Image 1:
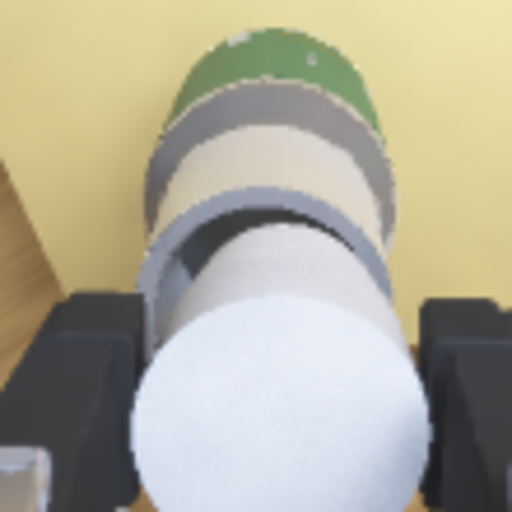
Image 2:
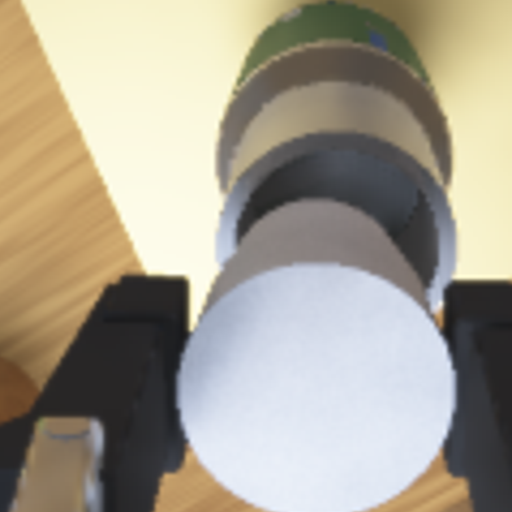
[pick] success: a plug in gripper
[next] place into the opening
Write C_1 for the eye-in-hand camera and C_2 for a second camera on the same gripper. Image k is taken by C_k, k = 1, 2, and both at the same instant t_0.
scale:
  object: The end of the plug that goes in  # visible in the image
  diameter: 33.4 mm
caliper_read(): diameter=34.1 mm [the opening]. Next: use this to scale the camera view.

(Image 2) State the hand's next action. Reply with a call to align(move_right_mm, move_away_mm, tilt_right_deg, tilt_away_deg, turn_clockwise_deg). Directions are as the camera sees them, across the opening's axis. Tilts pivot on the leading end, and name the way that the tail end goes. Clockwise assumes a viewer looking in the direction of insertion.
align(3.3, -2.8, 0, 0, 0)
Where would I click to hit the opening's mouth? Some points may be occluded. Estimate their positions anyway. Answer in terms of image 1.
(263, 313)
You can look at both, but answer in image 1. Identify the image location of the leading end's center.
(284, 313)
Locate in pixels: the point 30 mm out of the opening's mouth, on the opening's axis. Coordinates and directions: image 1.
(259, 385)
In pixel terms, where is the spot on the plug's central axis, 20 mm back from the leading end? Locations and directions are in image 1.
(283, 360)
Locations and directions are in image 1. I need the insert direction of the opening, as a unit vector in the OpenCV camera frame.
[0.00, -0.35, 0.94]
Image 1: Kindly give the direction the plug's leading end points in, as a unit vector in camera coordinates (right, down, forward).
[0.01, -0.35, 0.94]
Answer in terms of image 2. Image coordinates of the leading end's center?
(316, 282)
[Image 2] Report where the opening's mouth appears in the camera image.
(336, 250)
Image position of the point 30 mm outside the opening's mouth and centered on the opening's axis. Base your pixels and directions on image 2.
(338, 311)
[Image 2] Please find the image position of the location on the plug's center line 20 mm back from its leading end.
(316, 325)
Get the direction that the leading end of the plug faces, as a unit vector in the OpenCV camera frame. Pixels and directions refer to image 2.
[0.00, -0.35, 0.94]
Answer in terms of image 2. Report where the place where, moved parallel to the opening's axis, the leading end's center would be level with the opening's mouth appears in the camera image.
(316, 266)
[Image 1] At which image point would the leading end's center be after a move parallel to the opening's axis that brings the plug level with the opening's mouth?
(284, 296)
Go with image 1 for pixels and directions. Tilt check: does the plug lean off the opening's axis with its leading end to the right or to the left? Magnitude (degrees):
0°
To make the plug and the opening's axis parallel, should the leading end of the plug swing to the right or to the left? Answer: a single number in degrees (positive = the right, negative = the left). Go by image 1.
0
